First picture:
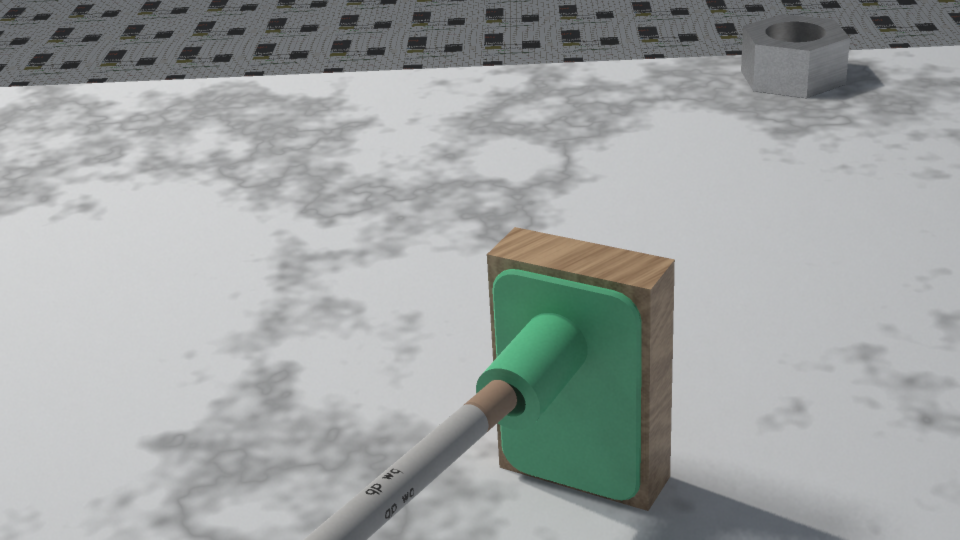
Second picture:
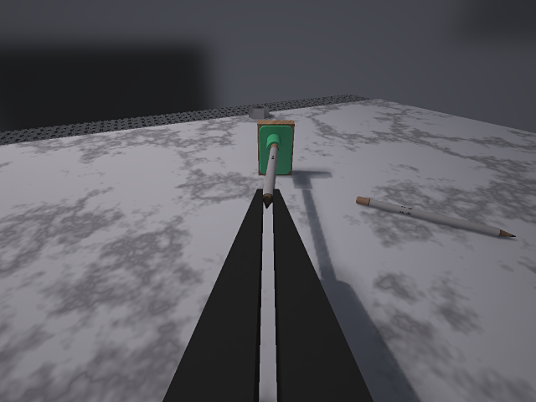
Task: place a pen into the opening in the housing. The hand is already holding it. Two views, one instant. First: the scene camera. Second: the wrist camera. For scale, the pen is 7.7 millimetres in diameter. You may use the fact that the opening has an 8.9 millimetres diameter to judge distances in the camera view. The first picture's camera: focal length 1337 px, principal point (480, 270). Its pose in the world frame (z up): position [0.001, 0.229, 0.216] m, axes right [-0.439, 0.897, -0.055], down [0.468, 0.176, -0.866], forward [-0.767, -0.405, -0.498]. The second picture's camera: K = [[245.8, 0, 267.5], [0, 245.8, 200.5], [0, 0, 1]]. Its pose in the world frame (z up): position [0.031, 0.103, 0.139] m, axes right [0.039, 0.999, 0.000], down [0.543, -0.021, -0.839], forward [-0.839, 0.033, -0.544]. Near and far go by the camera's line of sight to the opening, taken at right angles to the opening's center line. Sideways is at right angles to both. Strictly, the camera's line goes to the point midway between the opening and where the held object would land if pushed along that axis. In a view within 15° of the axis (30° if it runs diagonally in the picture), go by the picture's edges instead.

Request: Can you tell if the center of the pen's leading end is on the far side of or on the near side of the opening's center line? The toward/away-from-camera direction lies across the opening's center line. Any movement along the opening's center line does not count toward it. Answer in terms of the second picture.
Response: near side
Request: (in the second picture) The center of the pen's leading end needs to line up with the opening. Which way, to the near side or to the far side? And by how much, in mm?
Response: 2.7 mm to the far side
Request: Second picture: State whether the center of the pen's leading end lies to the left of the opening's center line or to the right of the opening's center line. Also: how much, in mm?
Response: 0.3 mm right
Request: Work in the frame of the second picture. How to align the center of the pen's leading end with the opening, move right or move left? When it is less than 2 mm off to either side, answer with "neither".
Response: neither
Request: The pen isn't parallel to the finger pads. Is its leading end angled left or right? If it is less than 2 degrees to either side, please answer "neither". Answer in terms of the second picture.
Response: right
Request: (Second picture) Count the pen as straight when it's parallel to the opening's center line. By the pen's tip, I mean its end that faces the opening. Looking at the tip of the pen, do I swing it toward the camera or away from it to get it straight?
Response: Toward
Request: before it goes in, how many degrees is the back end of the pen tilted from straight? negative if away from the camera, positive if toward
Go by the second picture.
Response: +5°
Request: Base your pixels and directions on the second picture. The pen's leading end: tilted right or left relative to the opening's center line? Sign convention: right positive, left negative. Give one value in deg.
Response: +3
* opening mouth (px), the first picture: (507, 399)
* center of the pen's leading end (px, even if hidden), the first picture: (504, 393)
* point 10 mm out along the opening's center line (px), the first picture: (486, 424)
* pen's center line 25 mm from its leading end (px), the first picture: (440, 448)
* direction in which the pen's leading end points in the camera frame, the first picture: [0.53, -0.38, 0.76]
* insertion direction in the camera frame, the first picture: [0.47, -0.46, 0.75]
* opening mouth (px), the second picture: (274, 148)
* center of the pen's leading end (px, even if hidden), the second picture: (274, 147)
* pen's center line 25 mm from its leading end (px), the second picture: (273, 154)
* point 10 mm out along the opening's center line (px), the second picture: (274, 152)
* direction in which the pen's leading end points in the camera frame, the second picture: [0.06, -0.47, 0.88]
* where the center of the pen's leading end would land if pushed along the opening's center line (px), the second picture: (274, 146)
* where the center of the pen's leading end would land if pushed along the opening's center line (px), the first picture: (507, 389)
